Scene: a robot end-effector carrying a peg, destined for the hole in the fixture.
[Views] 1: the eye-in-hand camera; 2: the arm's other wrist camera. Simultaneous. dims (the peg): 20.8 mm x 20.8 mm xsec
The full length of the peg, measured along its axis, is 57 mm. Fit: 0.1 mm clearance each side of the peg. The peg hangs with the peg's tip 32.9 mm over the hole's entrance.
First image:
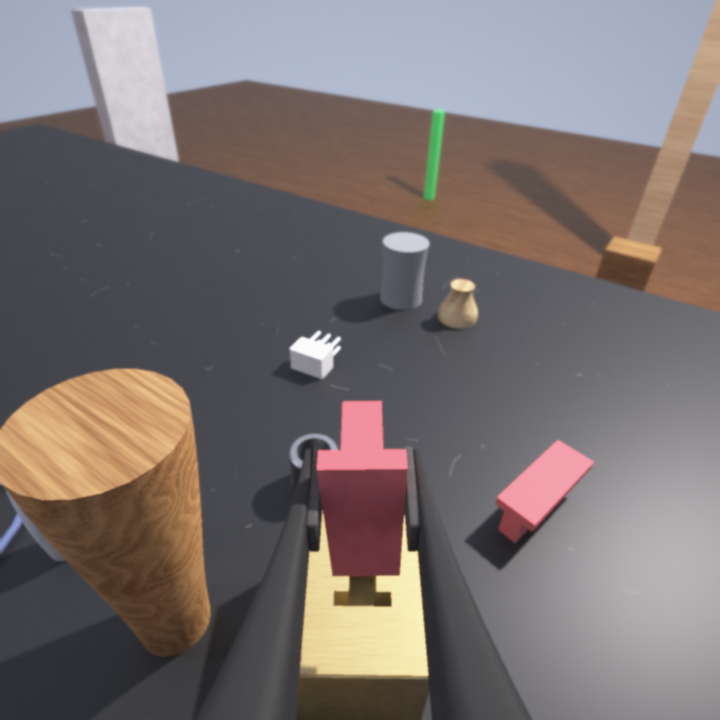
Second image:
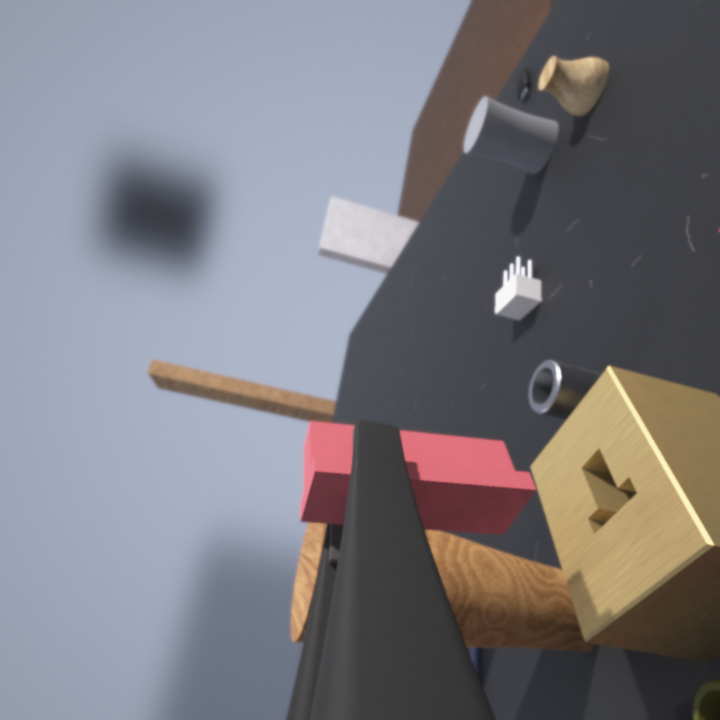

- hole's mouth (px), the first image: (362, 578)
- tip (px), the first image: (365, 543)
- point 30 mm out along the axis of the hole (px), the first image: (365, 530)
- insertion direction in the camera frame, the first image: [-0.03, 0.79, 0.61]
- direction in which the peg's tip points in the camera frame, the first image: [0.03, 0.73, 0.69]
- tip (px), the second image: (507, 481)
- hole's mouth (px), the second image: (601, 484)
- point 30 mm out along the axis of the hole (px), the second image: (511, 464)
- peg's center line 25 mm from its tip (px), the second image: (423, 473)
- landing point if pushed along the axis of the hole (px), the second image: (610, 503)
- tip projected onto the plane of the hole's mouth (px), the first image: (362, 596)
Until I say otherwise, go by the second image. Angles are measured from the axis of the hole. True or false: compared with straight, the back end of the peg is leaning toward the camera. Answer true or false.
true
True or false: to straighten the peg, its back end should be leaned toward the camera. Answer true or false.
false
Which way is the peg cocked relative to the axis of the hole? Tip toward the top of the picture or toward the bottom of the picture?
up
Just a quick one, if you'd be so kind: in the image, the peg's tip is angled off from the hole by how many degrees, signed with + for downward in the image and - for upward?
-6°
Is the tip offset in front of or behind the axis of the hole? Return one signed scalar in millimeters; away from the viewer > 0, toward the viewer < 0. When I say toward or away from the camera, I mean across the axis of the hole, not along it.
-4.6
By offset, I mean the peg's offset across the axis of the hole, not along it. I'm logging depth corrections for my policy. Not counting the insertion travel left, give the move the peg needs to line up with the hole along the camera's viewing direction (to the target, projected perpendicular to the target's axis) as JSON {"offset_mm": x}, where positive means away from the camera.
{"offset_mm": 4.6}
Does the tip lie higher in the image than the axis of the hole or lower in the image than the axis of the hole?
lower
